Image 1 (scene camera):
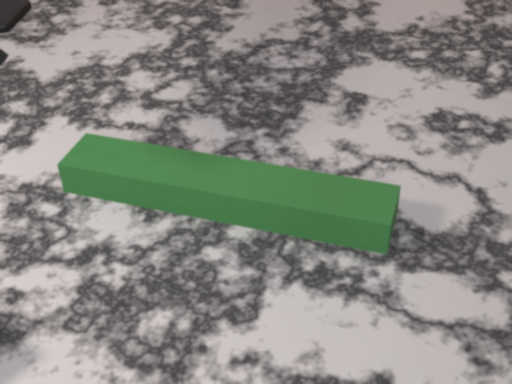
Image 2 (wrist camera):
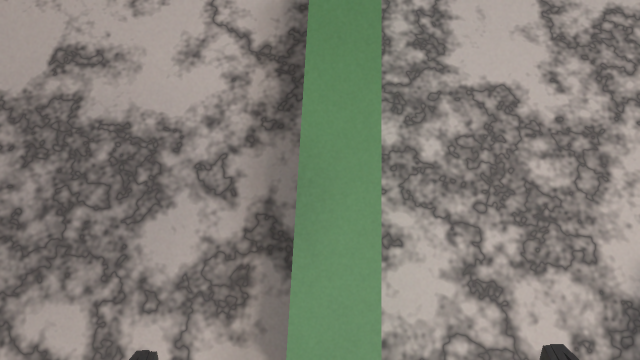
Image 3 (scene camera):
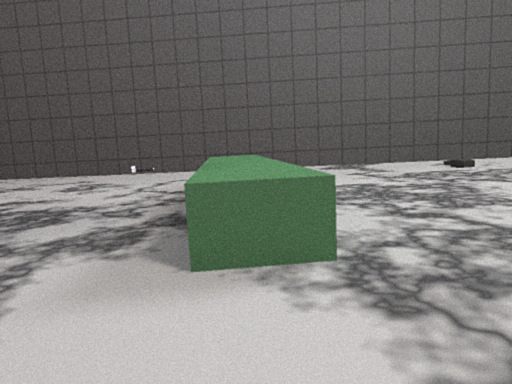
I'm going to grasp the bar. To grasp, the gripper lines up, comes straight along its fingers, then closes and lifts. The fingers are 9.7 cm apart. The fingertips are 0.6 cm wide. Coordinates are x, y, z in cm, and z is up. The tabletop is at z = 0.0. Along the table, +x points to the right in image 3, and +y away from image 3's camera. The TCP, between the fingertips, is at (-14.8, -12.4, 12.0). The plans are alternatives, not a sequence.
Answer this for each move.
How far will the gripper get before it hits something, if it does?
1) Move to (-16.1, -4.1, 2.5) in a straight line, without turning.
All the way
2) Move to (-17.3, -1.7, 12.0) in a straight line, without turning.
All the way
